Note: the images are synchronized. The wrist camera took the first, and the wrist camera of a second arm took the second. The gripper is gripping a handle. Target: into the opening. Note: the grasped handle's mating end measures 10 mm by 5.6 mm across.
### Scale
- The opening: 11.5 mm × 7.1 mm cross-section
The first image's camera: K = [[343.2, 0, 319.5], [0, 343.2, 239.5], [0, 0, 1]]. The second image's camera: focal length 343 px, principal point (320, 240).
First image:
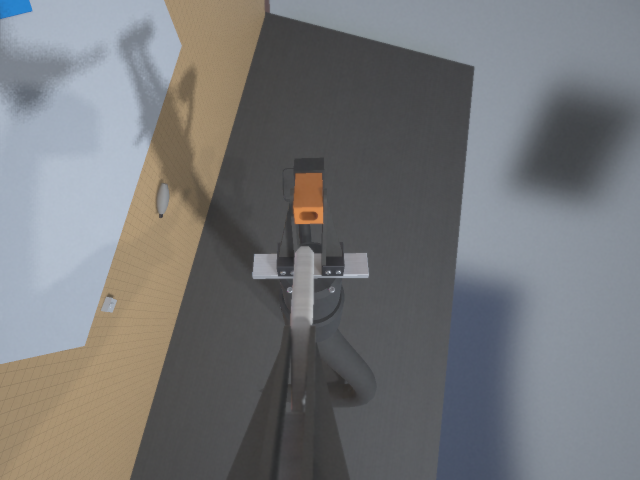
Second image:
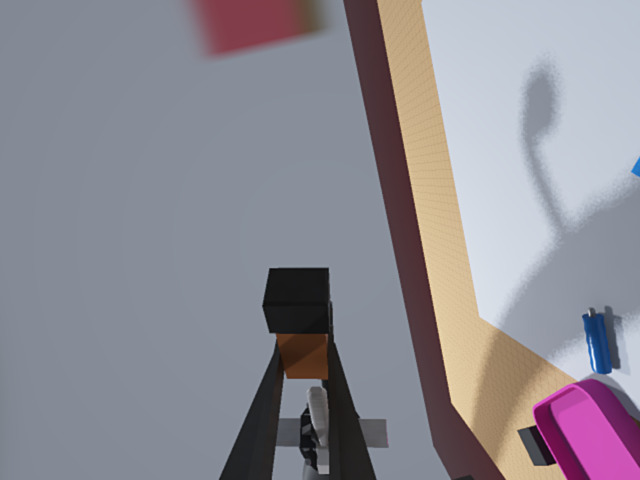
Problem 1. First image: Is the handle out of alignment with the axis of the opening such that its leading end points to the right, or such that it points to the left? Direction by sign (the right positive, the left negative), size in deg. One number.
0
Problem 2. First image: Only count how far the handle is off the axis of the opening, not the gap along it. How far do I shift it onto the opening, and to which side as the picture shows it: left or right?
1.6 mm to the right
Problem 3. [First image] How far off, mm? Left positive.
1.6 mm
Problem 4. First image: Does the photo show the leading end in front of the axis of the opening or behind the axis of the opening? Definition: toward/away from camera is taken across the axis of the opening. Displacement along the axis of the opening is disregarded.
In front
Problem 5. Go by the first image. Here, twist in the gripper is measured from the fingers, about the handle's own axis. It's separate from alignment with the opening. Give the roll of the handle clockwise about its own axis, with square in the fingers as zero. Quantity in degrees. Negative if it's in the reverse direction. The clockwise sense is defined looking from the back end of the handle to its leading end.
0
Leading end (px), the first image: (304, 248)
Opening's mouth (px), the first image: (308, 216)
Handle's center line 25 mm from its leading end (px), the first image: (303, 285)
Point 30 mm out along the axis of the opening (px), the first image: (307, 252)
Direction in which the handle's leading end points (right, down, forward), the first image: [0.00, -0.69, 0.72]
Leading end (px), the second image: (316, 389)
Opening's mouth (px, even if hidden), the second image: (308, 364)
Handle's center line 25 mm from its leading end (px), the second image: (319, 409)
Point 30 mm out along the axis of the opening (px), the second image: (313, 394)
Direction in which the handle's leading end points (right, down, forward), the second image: [-0.06, -0.73, -0.68]
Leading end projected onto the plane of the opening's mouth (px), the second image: (312, 360)
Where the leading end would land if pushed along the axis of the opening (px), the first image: (305, 213)
